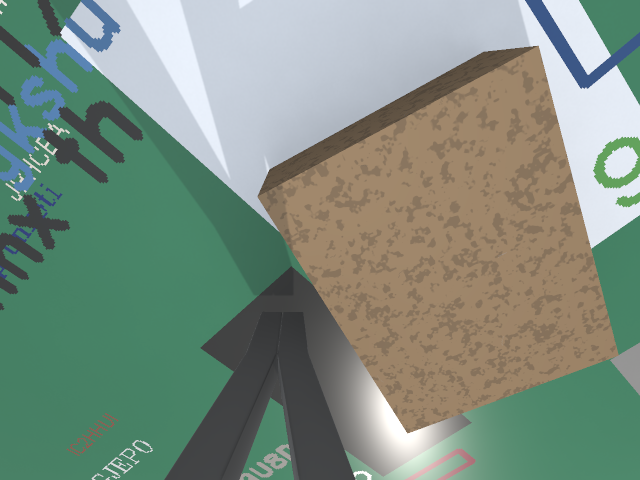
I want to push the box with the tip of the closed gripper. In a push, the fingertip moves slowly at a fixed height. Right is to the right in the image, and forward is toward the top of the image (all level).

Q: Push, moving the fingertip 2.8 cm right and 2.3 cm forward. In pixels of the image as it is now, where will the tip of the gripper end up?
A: [366, 266]

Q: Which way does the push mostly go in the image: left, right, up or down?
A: right

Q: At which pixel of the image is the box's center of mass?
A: [441, 261]

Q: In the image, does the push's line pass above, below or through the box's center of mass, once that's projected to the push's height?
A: Above it

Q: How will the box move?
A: It slides, and turns clockwise by about 10° (seen from above).
